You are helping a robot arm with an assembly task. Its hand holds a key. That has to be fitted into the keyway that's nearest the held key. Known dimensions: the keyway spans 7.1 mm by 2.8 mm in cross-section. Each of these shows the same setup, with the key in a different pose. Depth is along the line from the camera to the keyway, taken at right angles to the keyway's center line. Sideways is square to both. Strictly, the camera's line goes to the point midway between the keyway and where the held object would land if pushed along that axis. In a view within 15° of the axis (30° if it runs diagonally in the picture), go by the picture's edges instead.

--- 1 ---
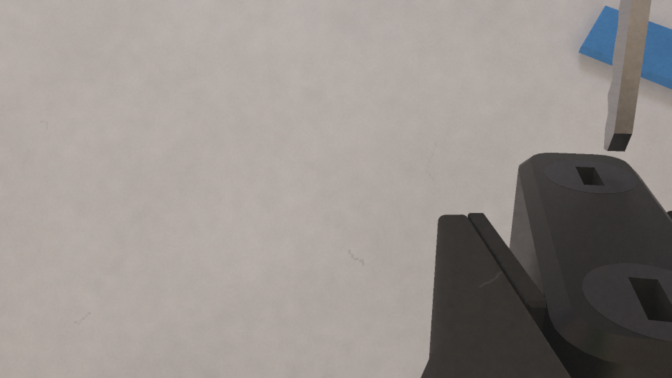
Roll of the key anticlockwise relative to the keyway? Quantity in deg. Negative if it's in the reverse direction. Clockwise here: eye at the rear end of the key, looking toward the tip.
0
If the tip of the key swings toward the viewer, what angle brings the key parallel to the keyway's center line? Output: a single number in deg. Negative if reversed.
-10
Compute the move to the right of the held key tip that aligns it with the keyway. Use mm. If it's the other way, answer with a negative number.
-2.7
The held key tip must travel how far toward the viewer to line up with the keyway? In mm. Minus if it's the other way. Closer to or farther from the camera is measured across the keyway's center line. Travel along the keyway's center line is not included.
4.0
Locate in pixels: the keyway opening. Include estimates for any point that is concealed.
(589, 176)
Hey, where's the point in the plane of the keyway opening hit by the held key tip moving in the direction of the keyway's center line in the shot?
(610, 169)

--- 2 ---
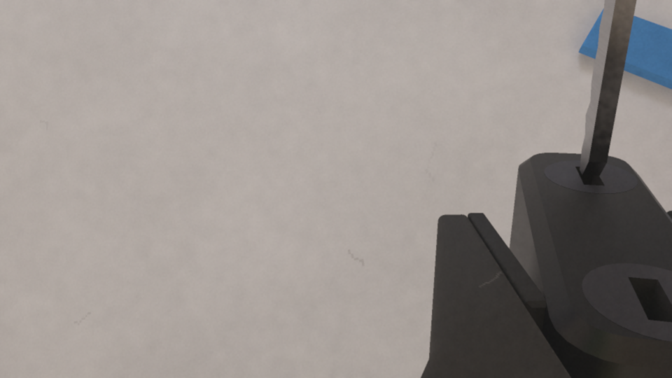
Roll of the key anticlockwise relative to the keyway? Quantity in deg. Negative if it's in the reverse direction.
0
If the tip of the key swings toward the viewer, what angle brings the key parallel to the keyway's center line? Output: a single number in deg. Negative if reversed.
0
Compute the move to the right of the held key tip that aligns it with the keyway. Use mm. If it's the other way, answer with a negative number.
0.0
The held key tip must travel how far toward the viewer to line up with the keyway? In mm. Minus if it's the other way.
0.2
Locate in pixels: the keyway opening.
(589, 176)
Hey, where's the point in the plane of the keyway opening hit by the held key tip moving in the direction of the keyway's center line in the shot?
(589, 175)

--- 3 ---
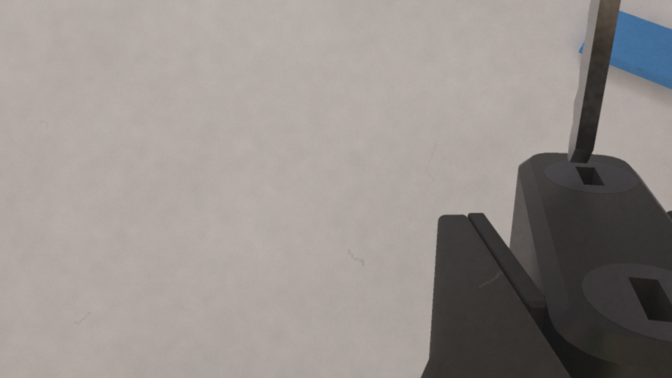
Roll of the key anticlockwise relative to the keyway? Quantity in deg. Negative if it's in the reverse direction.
-1
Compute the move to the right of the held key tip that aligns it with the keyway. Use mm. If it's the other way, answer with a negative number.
2.0
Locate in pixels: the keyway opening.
(589, 176)
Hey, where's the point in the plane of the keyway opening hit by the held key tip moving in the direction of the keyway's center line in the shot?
(574, 176)

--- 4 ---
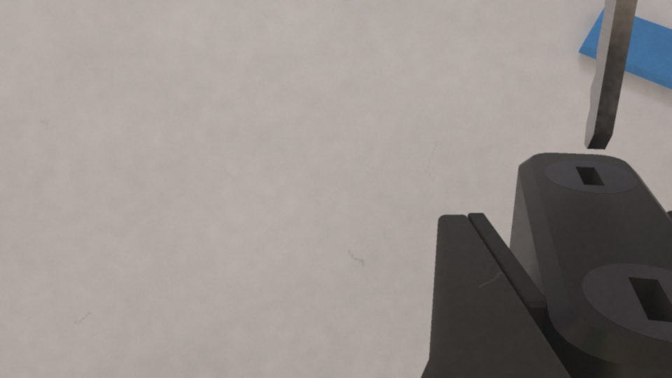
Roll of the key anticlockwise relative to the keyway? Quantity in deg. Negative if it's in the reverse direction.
0
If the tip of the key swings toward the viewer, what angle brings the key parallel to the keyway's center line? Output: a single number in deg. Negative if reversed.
0
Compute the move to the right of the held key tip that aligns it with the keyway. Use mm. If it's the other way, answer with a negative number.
0.0
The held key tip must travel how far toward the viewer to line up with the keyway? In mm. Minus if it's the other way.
0.0
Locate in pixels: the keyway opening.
(589, 176)
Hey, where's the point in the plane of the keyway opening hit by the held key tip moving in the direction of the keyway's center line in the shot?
(589, 176)

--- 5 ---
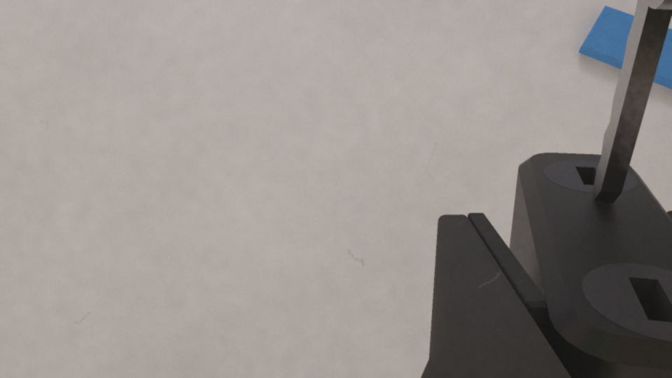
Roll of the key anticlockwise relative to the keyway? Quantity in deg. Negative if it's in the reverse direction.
-4
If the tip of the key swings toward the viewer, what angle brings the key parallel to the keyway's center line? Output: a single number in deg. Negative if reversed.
6
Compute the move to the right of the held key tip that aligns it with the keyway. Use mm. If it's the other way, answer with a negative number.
-2.2
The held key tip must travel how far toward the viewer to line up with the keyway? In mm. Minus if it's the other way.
-8.1
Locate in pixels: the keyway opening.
(589, 176)
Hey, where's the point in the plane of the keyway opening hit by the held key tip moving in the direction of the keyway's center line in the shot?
(602, 200)

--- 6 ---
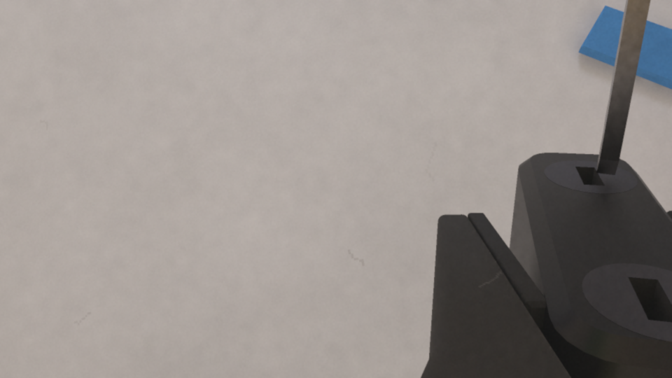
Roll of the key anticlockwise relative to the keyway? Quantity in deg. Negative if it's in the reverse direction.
-12
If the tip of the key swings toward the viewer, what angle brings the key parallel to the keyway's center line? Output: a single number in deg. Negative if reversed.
0
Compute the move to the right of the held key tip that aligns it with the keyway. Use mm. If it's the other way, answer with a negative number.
-2.0
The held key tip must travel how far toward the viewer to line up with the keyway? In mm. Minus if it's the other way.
-0.7
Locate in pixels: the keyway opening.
(589, 176)
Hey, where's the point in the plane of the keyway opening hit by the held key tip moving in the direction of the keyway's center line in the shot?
(604, 179)

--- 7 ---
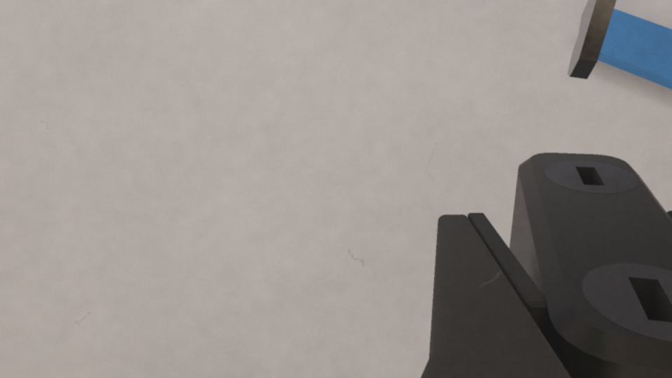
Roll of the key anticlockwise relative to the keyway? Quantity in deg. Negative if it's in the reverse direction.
0
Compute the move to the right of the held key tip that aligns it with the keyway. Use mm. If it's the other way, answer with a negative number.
3.8
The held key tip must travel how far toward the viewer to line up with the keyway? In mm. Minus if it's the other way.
2.2
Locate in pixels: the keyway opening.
(589, 176)
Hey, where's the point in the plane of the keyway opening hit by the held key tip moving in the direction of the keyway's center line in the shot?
(563, 167)

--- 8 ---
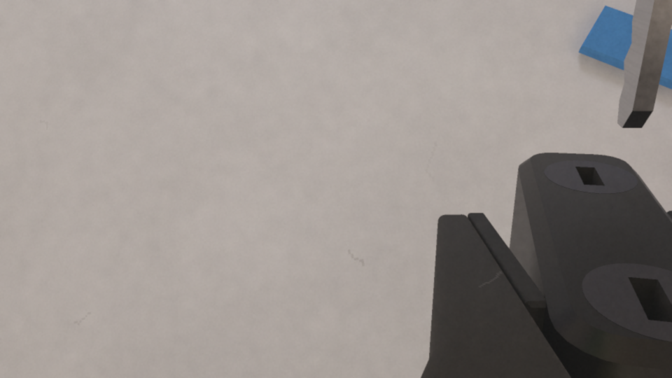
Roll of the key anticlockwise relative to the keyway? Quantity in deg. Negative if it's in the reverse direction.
3
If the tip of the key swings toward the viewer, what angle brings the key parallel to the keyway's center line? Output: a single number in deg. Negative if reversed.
0
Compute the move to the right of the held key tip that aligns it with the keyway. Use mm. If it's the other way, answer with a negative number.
-3.8
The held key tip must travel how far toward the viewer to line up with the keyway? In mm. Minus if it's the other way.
-3.8
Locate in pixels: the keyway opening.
(589, 176)
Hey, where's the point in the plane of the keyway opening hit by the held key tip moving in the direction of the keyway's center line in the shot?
(616, 189)
